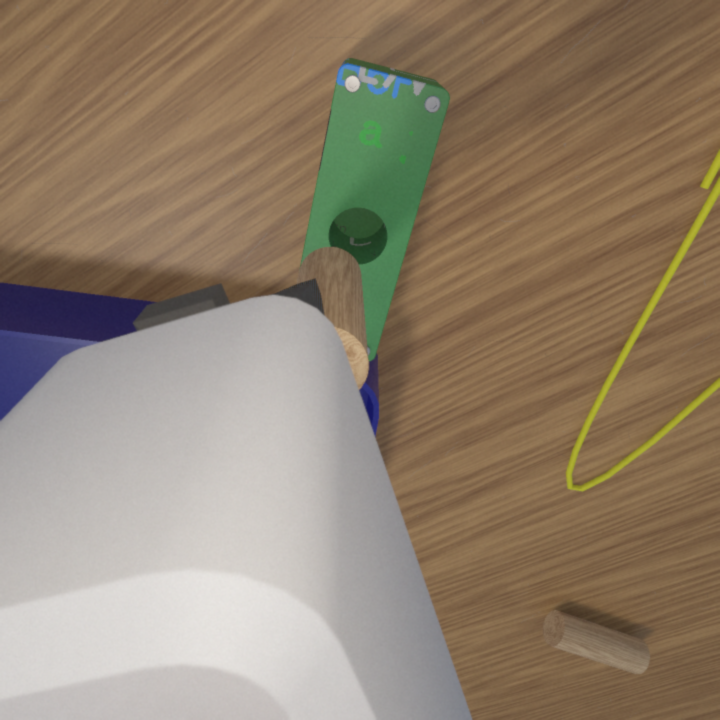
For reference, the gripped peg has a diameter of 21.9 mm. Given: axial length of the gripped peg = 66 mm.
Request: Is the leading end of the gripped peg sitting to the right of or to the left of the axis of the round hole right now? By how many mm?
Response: 8.5 mm left
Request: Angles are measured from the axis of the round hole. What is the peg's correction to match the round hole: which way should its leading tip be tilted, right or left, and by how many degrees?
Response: Right, 1.8 degrees
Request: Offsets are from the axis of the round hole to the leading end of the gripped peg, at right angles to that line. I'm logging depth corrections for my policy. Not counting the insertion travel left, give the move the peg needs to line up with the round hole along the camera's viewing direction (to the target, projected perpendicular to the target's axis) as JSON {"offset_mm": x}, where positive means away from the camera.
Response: {"offset_mm": -7.4}
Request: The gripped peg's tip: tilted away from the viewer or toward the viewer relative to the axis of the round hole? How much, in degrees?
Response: 3.6 deg away
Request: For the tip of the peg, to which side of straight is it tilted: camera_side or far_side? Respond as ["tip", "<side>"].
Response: ["tip", "far_side"]
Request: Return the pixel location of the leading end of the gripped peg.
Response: (330, 277)
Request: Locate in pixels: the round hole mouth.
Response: (357, 236)
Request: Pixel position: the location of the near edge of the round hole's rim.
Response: (361, 207)
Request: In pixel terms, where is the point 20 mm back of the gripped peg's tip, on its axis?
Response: (328, 298)
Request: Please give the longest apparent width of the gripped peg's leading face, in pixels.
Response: 63
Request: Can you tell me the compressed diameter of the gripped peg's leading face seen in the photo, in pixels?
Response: 59
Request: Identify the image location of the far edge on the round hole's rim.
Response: (354, 264)
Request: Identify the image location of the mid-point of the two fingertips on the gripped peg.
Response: (326, 333)
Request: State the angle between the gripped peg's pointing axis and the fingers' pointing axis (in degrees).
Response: 0.0
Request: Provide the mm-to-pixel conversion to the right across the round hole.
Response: 2.6
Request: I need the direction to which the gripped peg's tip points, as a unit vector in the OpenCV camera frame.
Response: [-0.01, -0.46, 0.89]
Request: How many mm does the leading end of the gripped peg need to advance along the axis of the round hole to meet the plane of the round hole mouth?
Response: 24.3 mm
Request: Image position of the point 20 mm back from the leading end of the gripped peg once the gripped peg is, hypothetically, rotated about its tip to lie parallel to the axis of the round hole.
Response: (326, 301)
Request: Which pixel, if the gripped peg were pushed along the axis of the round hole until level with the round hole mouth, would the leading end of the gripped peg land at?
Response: (333, 252)
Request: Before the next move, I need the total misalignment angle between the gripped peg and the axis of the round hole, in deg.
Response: 4.0
